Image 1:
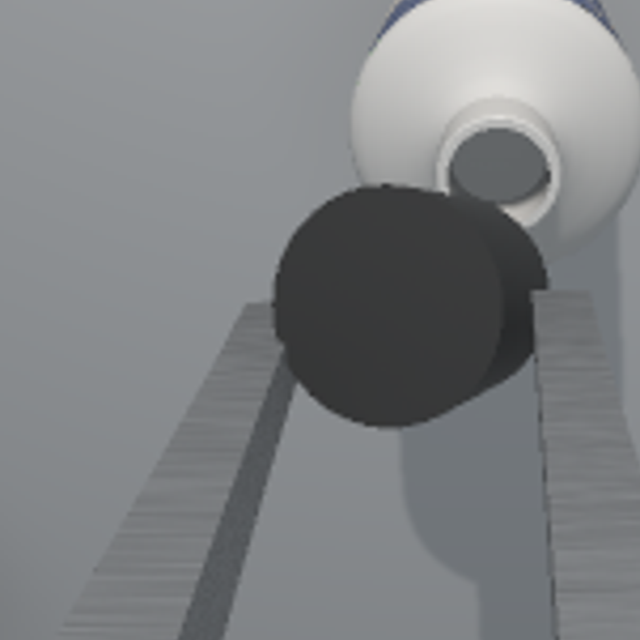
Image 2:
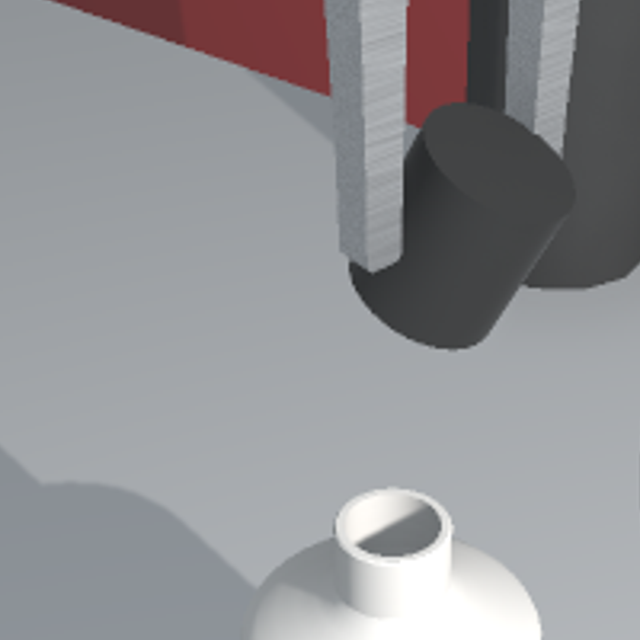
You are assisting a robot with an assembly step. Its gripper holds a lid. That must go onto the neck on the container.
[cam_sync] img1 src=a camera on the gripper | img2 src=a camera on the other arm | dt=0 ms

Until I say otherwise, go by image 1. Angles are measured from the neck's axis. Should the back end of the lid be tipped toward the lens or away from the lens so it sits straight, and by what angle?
Away from the lens, 21°
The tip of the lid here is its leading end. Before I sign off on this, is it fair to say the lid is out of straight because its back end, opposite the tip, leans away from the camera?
No
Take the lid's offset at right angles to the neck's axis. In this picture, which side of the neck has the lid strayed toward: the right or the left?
It has strayed toward the left.
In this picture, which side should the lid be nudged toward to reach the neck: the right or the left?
It should be nudged toward the right.
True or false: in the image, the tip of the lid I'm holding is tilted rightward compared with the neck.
True
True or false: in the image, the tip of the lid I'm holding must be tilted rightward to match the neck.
False
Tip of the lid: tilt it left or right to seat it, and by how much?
Left by 13°
